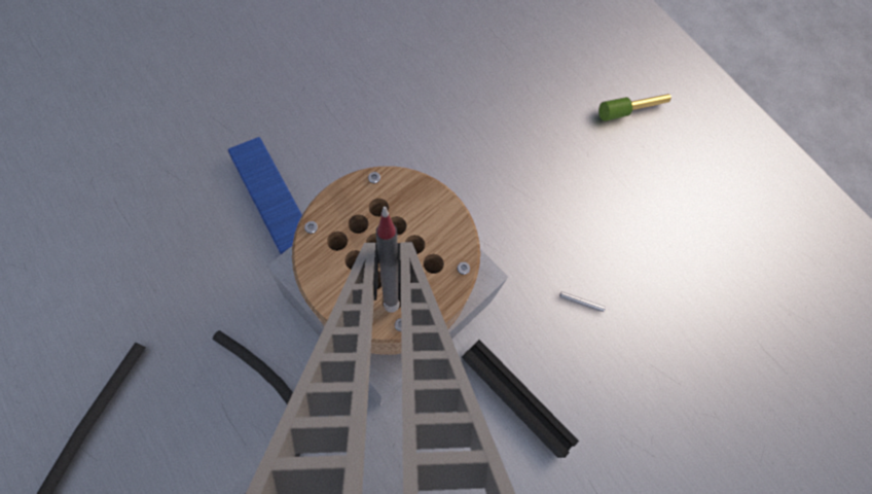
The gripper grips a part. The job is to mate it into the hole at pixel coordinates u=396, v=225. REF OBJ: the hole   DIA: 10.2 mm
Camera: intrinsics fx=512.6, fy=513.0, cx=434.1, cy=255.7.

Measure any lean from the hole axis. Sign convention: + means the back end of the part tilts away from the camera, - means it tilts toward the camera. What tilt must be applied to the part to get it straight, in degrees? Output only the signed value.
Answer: -6
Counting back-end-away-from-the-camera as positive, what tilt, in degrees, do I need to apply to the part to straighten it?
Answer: -6 degrees
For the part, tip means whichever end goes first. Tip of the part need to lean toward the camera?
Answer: No
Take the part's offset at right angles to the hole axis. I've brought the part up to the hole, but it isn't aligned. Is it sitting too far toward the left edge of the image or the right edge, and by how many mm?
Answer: The left edge, 4 mm
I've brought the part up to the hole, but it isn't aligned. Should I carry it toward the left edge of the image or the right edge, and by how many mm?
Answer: The right edge, 4 mm
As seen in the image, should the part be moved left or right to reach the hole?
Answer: Right
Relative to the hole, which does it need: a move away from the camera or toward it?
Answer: away
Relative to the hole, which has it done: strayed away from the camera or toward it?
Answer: toward
